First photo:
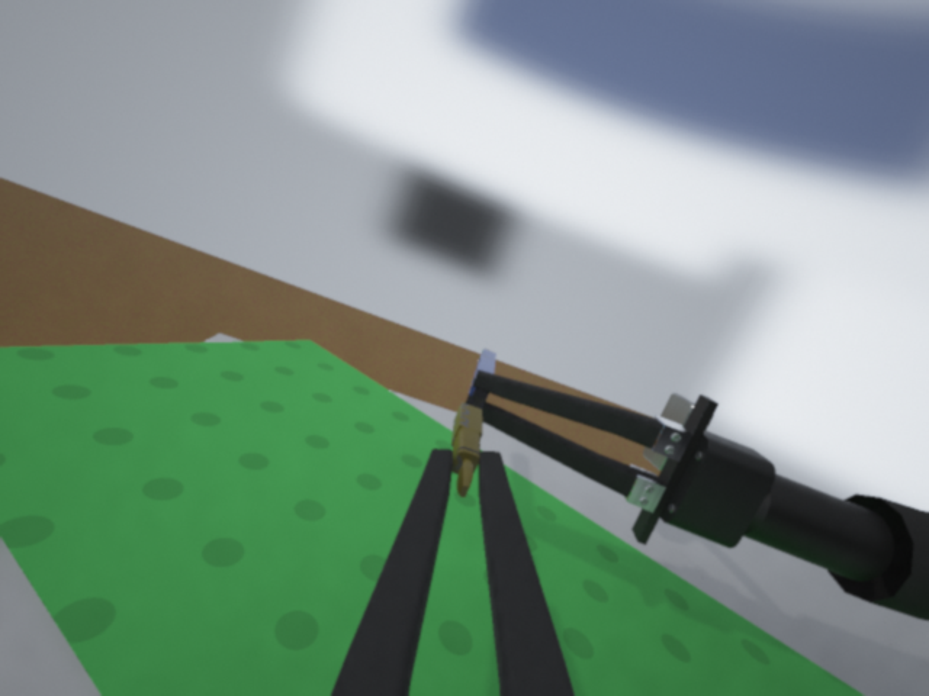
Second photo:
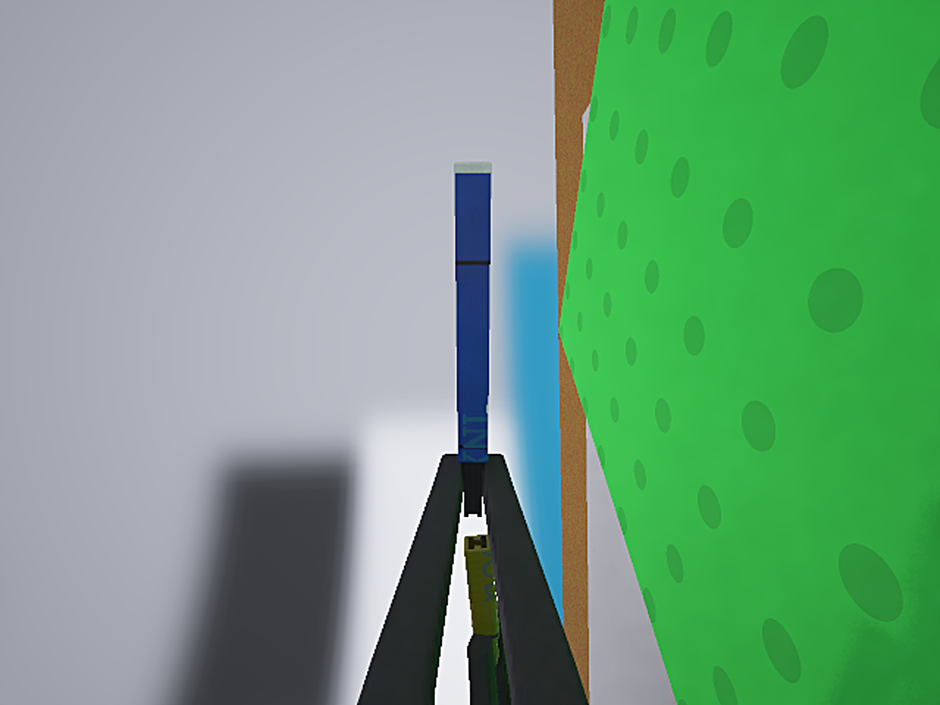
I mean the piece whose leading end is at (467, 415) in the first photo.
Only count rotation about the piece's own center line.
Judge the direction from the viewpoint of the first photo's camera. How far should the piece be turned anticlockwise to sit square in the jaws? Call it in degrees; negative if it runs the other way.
19

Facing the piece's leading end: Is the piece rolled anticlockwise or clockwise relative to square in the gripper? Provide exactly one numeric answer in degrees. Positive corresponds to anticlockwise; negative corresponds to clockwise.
19

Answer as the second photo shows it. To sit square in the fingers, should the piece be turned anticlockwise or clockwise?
clockwise
